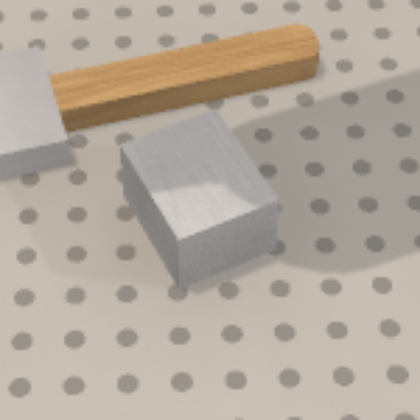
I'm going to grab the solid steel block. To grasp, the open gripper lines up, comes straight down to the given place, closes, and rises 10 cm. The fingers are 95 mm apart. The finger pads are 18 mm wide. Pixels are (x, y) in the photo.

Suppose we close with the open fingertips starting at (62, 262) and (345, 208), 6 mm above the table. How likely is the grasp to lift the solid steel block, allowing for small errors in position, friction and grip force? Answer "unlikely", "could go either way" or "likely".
likely
